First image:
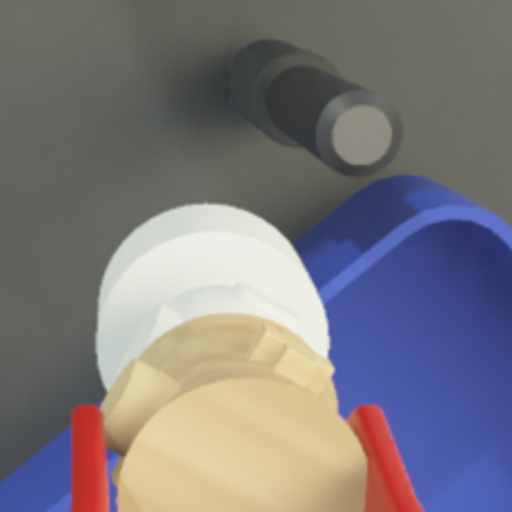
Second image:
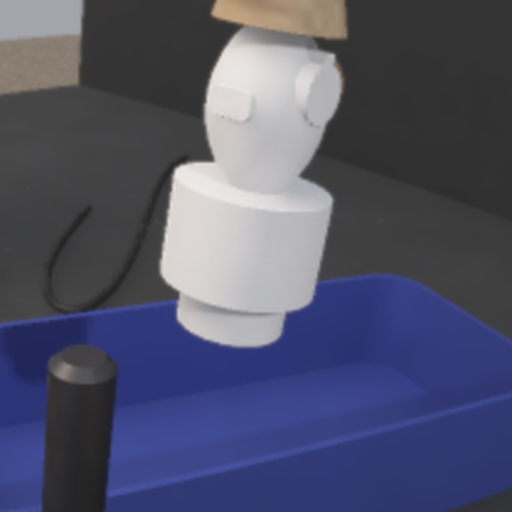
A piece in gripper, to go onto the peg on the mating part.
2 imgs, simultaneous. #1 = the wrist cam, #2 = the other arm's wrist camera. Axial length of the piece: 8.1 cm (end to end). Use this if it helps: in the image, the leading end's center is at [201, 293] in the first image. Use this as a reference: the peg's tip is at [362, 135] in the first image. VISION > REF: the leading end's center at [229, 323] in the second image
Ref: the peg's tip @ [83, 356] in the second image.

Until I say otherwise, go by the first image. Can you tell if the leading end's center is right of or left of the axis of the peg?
Left
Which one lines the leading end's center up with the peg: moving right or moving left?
Right
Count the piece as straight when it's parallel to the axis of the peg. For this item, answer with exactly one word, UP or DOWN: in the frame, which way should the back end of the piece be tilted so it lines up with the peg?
UP
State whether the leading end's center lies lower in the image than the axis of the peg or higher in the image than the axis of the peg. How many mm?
Lower, 22.2 mm
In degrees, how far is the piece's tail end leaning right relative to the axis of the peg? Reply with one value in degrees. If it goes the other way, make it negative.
-2
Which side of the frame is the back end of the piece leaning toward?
Left
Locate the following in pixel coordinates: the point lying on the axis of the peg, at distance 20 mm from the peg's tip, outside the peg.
[392, 152]
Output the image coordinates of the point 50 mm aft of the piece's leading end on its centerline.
[223, 399]
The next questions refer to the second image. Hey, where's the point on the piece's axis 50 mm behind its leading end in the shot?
[273, 62]
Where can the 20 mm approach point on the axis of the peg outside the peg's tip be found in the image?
[90, 249]
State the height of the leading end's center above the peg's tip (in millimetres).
0.7 mm
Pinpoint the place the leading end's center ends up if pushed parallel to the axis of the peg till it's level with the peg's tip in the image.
[228, 326]
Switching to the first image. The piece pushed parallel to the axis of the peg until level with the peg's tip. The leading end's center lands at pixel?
[201, 292]
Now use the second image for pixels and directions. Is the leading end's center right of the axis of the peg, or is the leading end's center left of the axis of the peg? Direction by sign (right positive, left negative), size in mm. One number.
25.7
